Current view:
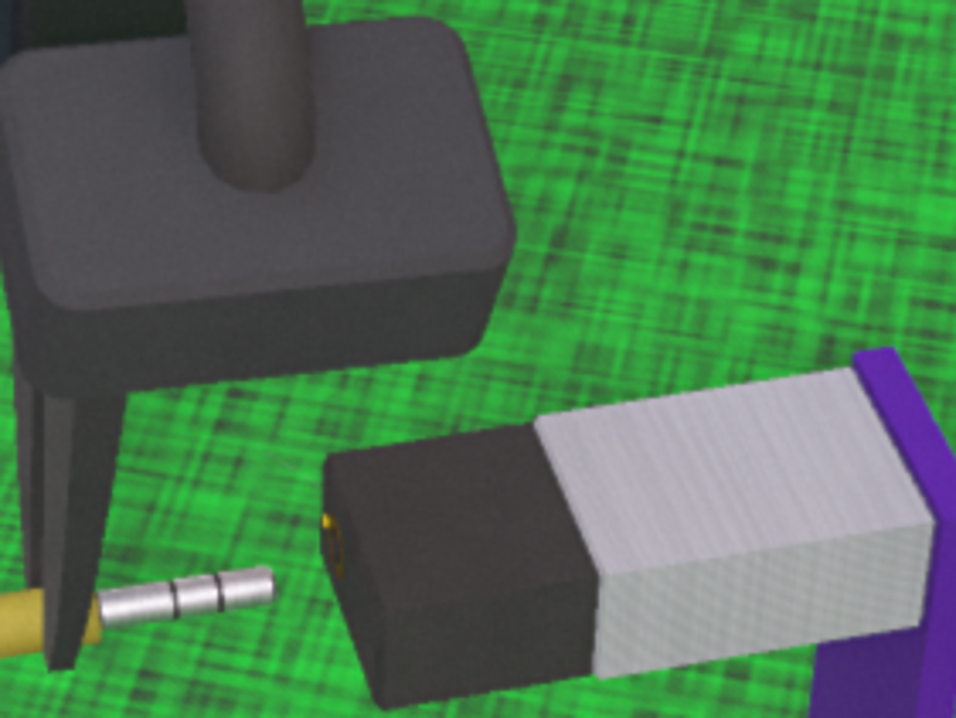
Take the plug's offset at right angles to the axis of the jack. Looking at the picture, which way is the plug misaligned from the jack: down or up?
Down
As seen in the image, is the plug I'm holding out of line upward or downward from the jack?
downward
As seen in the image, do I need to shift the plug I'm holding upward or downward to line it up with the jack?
upward
